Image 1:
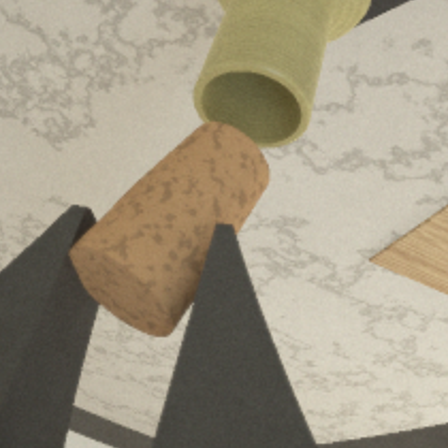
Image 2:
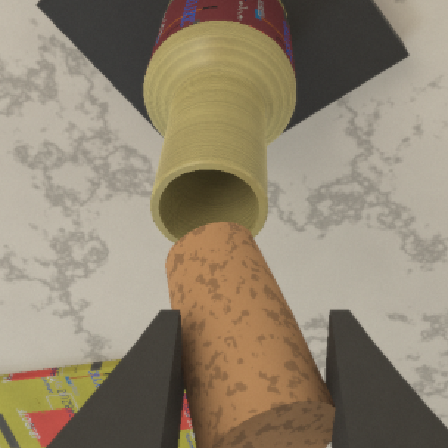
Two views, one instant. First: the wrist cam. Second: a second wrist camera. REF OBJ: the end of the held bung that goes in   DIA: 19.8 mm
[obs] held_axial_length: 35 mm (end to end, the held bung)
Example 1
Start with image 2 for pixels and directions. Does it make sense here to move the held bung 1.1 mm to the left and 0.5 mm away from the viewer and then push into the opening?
No. Tilt the held bung's tail end 19° to the left and 5° toward the viewer, pivoting on its tip. Then make that move, and push it straight in.
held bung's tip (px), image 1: (230, 159)
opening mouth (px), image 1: (250, 109)
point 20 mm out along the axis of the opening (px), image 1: (227, 188)
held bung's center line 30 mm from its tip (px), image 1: (135, 273)
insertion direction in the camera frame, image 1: [0.10, -0.77, 0.63]
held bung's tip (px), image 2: (210, 255)
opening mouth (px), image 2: (209, 210)
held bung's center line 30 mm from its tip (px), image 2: (262, 415)
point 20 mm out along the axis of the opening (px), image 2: (201, 287)
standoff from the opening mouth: 12.9 mm
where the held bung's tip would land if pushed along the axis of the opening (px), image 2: (214, 208)
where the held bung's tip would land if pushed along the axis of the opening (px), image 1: (245, 110)
